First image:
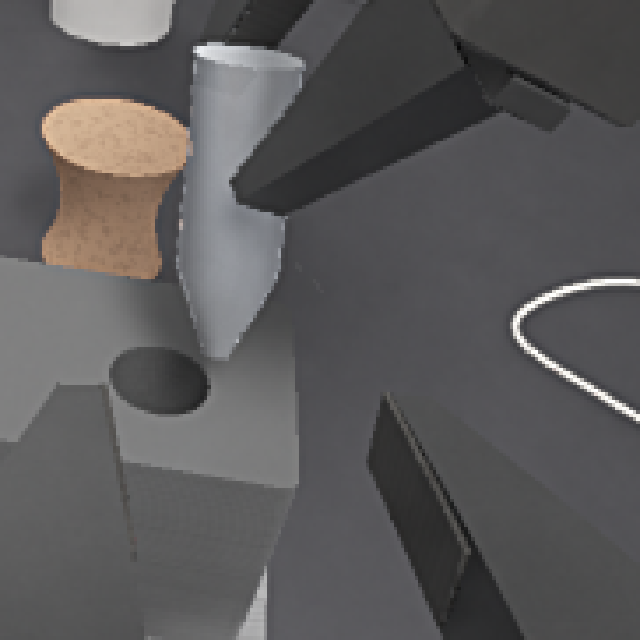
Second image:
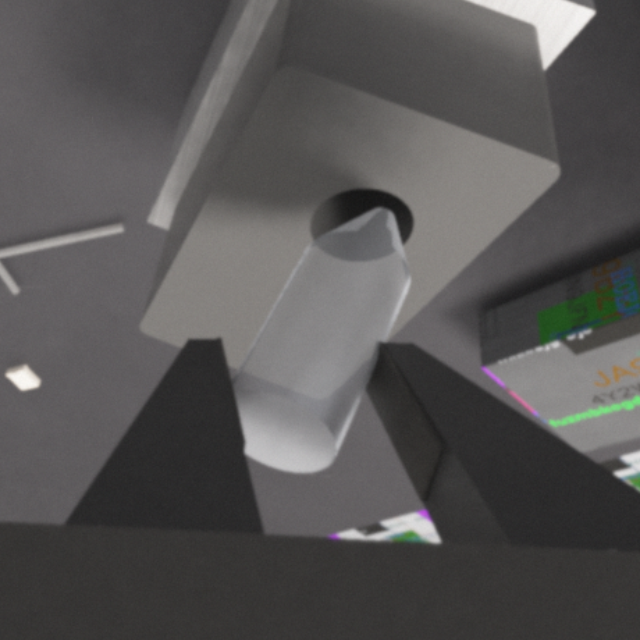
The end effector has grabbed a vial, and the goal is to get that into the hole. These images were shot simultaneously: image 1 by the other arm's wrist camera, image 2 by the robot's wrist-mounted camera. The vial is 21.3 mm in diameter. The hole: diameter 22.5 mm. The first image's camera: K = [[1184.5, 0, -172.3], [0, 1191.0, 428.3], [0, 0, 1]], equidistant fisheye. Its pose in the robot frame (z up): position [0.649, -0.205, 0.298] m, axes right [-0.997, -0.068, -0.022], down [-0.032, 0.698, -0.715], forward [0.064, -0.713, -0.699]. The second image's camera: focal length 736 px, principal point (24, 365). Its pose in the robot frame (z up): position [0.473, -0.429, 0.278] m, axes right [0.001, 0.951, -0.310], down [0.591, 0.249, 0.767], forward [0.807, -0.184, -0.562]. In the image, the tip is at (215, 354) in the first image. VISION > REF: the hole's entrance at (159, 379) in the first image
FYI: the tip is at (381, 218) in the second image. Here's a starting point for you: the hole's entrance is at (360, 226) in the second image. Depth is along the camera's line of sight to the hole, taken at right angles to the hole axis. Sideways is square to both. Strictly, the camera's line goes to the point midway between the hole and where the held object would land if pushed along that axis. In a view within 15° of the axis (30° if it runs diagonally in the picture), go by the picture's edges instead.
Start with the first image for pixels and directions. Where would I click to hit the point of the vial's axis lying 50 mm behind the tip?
(243, 124)

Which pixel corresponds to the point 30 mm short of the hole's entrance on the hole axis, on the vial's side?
(183, 267)

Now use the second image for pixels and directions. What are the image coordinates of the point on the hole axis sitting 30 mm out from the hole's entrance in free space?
(352, 319)

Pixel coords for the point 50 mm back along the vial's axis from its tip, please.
(301, 378)

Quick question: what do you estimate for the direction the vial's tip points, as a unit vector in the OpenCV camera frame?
[0.53, -0.69, 0.49]

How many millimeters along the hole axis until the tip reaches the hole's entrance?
9 mm

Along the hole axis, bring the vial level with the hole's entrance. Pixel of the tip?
(382, 192)

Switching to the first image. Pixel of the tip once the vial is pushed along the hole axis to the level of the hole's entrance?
(207, 384)

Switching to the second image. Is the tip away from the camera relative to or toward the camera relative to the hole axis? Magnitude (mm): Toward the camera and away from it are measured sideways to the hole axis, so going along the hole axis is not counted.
Toward, 10 mm

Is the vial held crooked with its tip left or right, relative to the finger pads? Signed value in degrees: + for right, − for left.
27

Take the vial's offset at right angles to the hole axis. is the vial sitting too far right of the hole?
yes

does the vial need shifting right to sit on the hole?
no

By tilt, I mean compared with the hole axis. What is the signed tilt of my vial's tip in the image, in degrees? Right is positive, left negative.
14°

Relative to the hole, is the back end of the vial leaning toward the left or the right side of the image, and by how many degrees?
Toward the left side, 14 degrees
